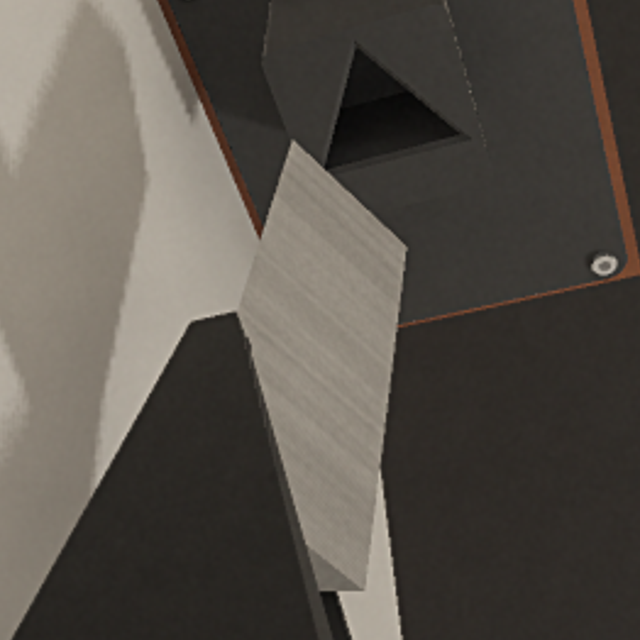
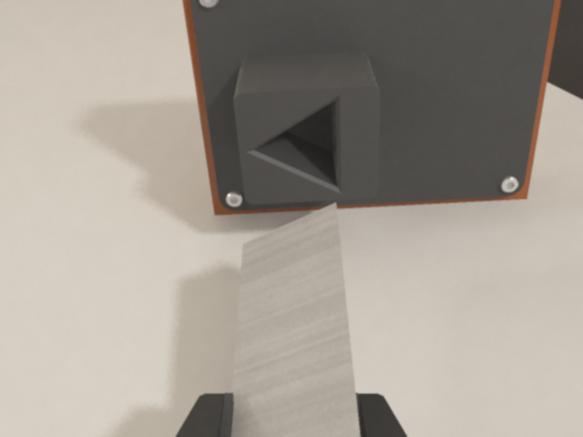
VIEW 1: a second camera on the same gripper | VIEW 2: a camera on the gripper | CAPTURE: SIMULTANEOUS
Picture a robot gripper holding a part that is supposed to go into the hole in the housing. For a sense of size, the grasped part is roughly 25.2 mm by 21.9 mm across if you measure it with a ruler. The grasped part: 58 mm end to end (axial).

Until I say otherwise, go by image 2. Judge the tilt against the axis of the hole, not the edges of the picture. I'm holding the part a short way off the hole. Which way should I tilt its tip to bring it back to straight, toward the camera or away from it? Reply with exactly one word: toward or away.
away
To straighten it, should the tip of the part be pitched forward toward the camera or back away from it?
The tip should be pitched back away from the camera.
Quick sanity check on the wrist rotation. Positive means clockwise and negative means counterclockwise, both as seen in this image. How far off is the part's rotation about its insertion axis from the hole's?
3.4°
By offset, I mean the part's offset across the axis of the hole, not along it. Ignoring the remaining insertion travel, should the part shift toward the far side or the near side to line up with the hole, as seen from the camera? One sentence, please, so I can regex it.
It should shift toward the near side.
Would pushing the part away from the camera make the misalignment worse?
Yes
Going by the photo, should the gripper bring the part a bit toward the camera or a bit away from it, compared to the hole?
A bit toward the camera, 10.7 mm.
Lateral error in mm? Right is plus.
-2.6 mm
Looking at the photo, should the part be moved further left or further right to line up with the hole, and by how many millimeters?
Further right, 2.6 mm
